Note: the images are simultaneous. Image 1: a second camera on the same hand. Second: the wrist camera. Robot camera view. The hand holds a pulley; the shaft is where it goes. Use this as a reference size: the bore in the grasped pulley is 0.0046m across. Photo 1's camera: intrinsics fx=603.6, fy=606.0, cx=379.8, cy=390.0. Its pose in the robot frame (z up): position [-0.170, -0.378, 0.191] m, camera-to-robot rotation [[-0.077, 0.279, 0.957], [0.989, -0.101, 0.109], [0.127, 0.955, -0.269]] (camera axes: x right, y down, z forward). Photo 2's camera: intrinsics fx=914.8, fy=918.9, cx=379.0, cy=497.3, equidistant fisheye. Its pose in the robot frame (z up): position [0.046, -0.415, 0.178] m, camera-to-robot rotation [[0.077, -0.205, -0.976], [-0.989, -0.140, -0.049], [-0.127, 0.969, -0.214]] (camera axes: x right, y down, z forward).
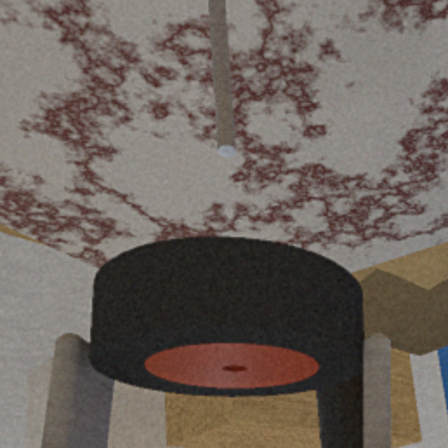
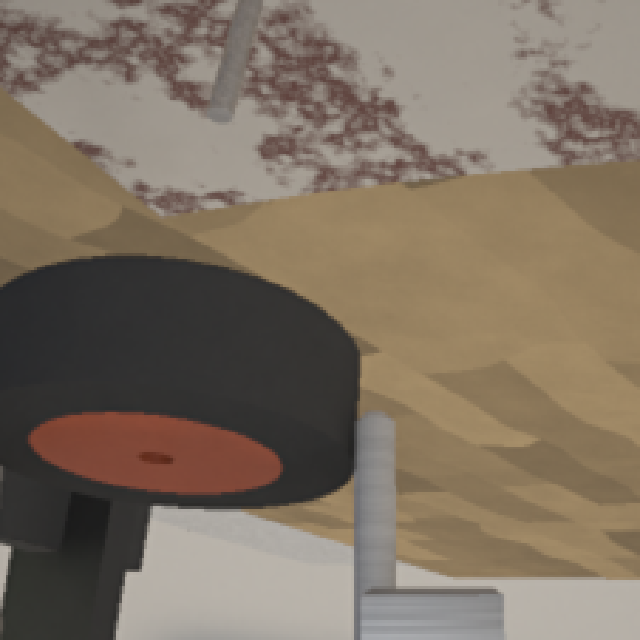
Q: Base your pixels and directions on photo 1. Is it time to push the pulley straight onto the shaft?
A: No. Tilt the pulley's tail end 4 degrees right and 4 degrees toward the camera, pivoting on its leading end. Shift the pulley 2.7 mm away from the camera. Then push it straight on.

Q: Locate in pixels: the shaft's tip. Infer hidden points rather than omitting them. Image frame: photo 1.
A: (227, 151)

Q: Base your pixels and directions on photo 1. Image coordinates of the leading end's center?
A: (235, 294)

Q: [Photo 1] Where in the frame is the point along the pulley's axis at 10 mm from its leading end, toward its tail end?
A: (234, 344)

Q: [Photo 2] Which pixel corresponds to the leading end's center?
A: (169, 348)

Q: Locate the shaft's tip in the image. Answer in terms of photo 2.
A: (219, 115)

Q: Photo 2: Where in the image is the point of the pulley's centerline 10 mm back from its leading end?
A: (159, 422)

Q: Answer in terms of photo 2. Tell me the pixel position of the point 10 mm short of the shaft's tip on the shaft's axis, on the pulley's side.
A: (204, 175)

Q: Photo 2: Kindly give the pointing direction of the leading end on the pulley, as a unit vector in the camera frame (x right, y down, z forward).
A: [0.05, -0.96, 0.27]

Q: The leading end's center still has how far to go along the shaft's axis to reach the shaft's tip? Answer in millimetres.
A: 34.2 mm

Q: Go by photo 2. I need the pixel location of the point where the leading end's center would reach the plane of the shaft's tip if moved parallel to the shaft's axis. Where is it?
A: (221, 126)

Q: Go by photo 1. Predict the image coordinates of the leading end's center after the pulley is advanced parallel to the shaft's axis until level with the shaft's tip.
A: (224, 142)
